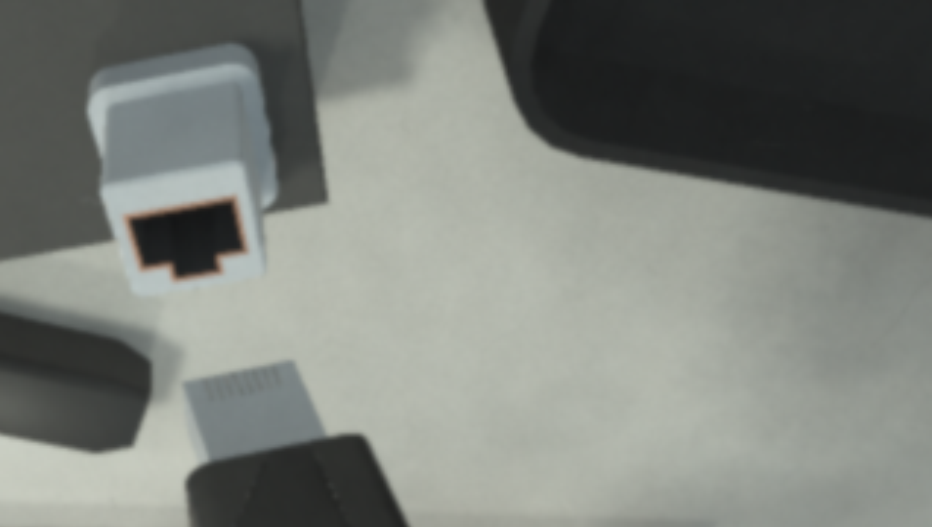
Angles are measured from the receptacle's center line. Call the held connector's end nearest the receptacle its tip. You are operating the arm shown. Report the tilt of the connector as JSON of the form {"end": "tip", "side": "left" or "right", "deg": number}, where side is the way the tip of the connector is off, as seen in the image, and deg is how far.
{"end": "tip", "side": "left", "deg": 12.4}

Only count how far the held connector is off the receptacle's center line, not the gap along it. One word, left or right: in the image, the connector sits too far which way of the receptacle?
right

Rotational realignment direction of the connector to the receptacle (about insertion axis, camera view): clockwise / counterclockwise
counterclockwise

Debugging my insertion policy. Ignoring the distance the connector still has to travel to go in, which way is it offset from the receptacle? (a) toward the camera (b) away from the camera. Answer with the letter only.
b

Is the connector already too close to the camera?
No

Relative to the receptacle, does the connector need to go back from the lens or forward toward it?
Forward toward the lens, 4 mm.
